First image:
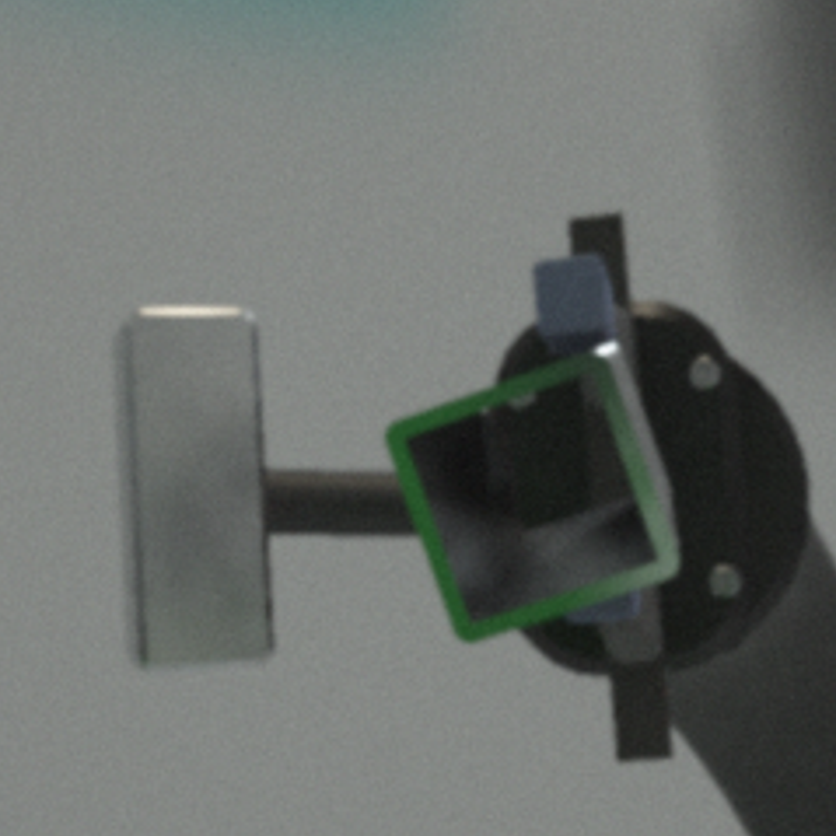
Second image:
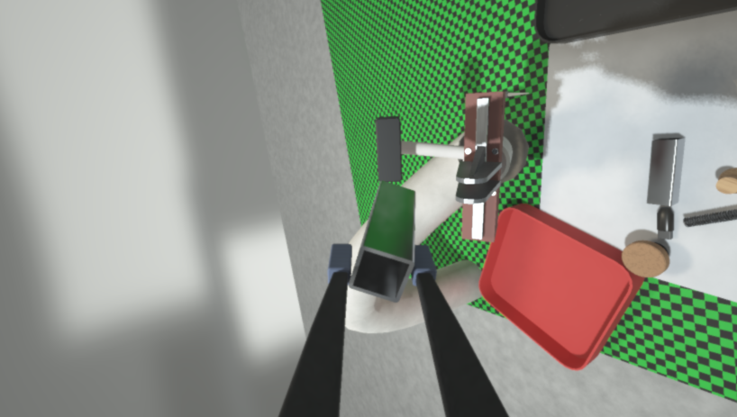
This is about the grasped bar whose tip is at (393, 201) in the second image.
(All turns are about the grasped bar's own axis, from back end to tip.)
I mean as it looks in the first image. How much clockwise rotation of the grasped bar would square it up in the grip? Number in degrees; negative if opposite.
13.9

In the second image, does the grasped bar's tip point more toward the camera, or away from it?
Away

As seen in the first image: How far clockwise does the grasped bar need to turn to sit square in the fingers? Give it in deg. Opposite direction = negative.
13.9

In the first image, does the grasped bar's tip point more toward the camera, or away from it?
Toward

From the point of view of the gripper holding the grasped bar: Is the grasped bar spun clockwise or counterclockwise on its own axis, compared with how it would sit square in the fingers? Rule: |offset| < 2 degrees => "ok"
Clockwise
